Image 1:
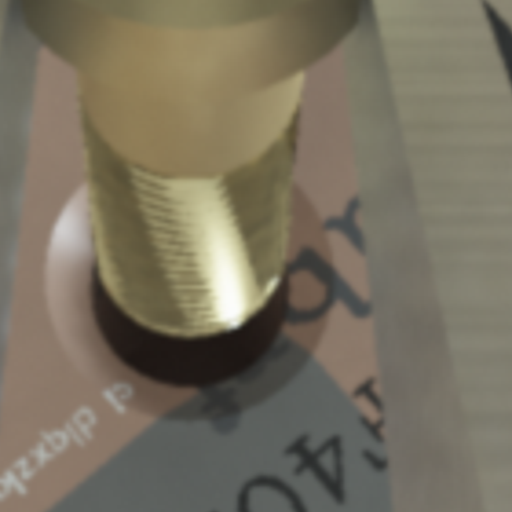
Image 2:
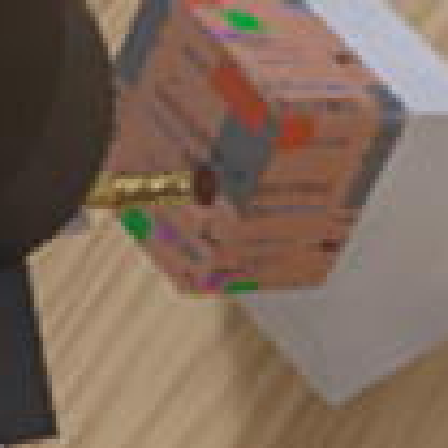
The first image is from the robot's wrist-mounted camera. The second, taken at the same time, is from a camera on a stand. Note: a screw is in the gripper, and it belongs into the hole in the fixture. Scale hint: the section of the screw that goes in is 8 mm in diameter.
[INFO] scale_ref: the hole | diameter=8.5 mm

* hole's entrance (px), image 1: (190, 276)
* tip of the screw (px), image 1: (189, 243)
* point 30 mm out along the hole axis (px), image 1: (189, 23)
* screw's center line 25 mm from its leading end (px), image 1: (190, 26)
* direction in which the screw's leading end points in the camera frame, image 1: [0.00, 0.46, 0.89]
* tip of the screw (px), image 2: (181, 188)
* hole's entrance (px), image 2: (198, 187)
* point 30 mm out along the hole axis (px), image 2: (87, 190)
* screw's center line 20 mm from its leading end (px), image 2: (107, 190)
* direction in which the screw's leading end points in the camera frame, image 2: [0.67, -0.11, 0.73]
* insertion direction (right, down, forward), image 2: [0.67, -0.12, 0.73]
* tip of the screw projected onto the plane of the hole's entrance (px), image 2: (198, 188)
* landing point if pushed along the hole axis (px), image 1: (189, 275)

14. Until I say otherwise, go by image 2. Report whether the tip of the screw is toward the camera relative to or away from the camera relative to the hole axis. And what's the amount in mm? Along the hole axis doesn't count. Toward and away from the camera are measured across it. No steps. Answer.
0.0 mm
